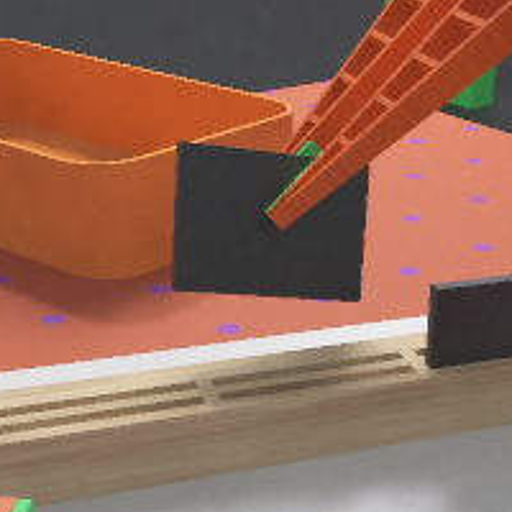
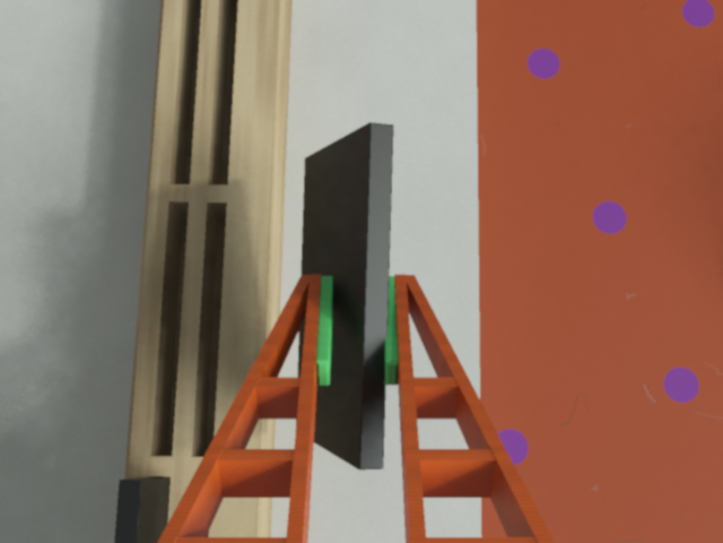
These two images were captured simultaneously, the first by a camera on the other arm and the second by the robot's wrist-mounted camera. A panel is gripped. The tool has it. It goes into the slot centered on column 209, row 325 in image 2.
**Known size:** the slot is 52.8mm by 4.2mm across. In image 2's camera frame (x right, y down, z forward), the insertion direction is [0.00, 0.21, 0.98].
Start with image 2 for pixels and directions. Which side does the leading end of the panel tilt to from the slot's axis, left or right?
left
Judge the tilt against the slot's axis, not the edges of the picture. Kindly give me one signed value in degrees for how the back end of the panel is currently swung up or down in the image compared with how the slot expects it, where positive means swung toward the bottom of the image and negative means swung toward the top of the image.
+10°
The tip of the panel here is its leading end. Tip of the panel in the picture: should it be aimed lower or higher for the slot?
lower
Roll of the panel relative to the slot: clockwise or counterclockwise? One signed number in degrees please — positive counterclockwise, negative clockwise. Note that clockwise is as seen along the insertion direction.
1
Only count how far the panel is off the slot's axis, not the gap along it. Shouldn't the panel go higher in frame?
No
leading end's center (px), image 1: (268, 296)
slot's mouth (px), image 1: (309, 368)
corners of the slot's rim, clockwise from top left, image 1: (209, 378), (398, 351), (404, 358), (214, 386)
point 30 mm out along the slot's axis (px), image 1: (310, 260)
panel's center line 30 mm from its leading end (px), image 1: (274, 182)
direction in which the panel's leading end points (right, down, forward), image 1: [-0.08, 0.98, 0.21]
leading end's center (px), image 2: (309, 294)
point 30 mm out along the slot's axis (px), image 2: (179, 299)
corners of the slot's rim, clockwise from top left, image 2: (207, 202), (227, 202), (212, 457), (191, 457)
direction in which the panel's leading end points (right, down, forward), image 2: [-0.33, 0.02, 0.94]
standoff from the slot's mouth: 12.1 mm
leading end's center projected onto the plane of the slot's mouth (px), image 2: (313, 305)
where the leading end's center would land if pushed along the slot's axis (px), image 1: (269, 337)
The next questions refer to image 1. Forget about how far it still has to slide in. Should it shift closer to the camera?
Yes
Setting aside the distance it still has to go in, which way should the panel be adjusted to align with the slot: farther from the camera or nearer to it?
Nearer
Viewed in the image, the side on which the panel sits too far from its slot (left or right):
Left
